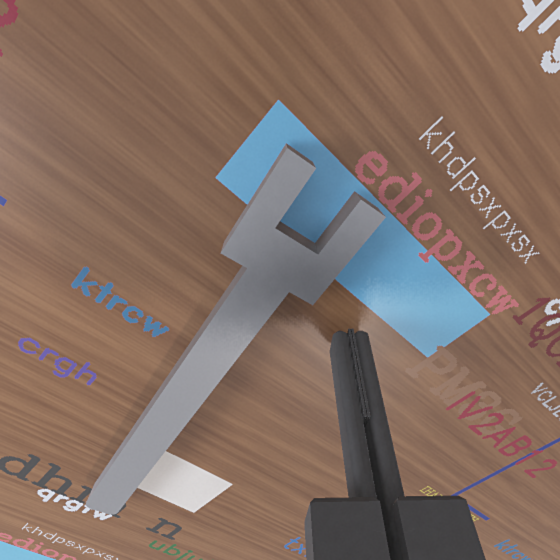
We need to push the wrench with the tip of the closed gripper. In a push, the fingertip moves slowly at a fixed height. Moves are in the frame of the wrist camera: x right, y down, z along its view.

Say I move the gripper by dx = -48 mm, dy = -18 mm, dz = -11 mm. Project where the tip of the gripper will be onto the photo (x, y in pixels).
[193, 286]

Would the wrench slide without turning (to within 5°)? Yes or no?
No

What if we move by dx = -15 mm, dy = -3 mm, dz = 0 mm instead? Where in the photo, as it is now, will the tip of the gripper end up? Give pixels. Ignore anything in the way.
[303, 332]

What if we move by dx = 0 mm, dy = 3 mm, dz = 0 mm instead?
[347, 349]

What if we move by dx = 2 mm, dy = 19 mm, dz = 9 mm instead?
[349, 388]
